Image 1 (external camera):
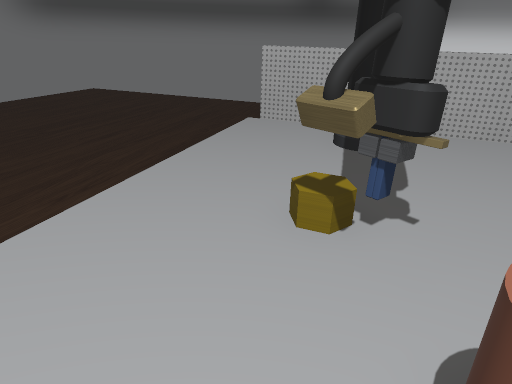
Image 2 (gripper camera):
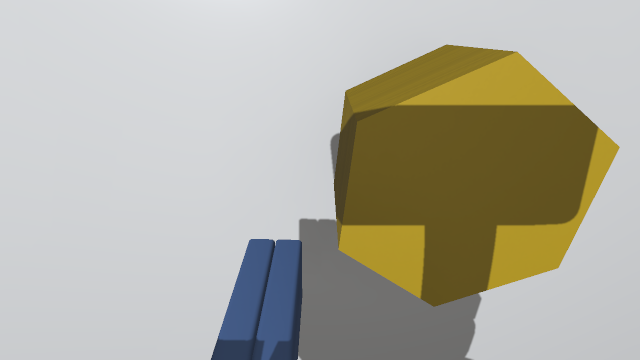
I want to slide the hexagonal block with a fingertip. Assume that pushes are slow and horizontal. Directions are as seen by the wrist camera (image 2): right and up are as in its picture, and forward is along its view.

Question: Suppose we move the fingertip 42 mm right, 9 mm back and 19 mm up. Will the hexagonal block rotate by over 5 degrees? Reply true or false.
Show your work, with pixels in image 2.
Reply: The push goes from (277, 267) to (460, 195).
In image 2, it goes mostly right.
The center of mass is at (440, 169). Projected to the push's height, it's at (460, 193).
The push's line passes through the center of mass.
Pushing right, through the center of mass, slides it with almost no turn.
Answer: false
